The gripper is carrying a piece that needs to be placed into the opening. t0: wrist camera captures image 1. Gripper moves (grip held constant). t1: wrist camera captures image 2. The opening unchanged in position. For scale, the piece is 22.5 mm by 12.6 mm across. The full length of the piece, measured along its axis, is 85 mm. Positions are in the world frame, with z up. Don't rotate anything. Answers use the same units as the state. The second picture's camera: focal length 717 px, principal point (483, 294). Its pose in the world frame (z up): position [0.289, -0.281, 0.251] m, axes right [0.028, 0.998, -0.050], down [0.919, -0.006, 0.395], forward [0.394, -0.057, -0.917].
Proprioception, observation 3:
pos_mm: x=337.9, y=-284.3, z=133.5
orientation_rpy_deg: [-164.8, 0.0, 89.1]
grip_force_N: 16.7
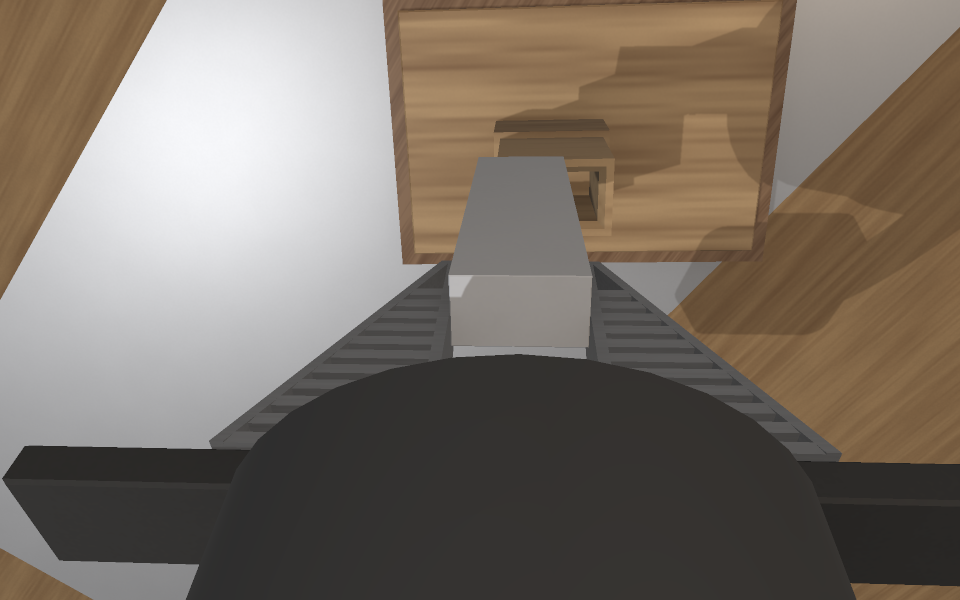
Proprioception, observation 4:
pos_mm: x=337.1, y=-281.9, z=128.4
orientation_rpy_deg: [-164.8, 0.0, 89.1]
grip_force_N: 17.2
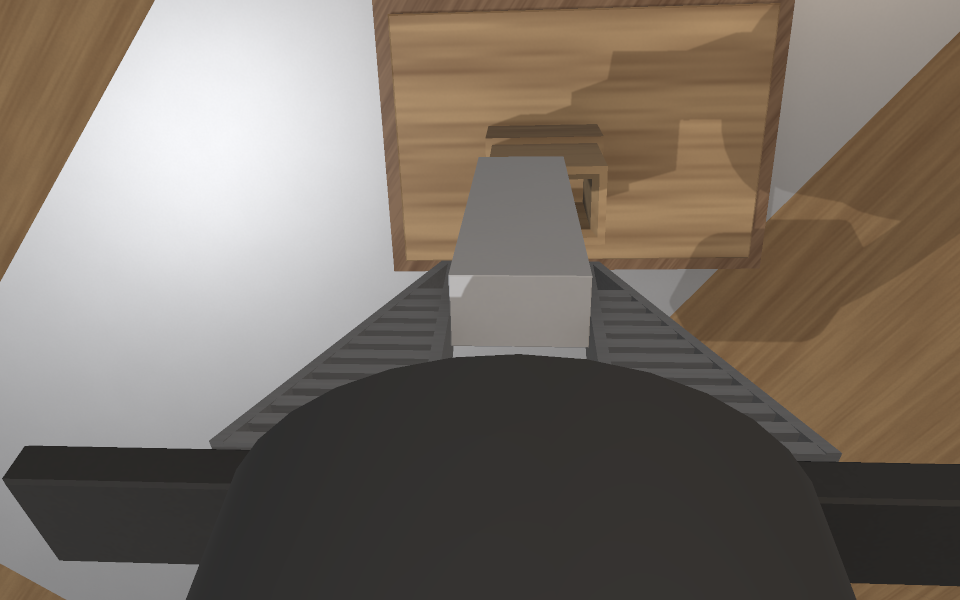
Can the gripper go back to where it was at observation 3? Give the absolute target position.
x=337.9, y=-284.3, z=133.5
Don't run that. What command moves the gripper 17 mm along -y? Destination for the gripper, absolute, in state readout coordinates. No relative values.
x=337.1, y=-298.9, z=128.4
